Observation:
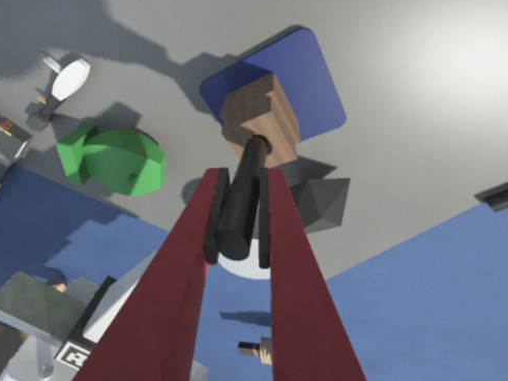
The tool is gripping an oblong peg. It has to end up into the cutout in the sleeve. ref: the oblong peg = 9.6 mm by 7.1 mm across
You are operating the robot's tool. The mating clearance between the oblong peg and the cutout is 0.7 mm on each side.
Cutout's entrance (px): (259, 146)
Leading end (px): (256, 148)
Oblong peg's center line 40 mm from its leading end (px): (234, 232)
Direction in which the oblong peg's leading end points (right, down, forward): [0.20, -0.43, 0.88]
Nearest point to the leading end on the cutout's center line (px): (259, 152)
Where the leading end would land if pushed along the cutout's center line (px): (257, 142)

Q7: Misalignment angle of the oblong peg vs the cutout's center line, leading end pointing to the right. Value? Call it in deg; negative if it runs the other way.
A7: +4

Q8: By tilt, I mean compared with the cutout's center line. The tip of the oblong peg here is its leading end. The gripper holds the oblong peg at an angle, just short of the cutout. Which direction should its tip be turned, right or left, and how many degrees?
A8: Left, 4 degrees

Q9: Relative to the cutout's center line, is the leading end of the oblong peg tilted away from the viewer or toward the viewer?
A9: Away

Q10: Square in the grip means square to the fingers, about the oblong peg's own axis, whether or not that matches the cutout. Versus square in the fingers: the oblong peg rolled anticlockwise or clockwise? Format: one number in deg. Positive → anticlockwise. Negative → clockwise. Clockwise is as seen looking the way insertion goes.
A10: +19

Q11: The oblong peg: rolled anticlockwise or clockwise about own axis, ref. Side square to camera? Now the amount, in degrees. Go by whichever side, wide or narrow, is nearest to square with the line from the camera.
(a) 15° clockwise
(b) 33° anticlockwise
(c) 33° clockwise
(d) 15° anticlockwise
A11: b

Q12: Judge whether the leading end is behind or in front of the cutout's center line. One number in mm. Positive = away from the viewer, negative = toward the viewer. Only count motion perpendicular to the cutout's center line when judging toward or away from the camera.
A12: -1.8

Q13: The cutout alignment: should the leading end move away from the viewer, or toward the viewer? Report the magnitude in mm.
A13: Away, 1.8 mm

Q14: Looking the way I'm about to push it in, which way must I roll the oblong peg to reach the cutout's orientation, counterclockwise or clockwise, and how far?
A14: Counterclockwise, 6°.

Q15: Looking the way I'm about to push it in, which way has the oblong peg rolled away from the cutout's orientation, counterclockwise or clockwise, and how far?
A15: Clockwise, 6°.
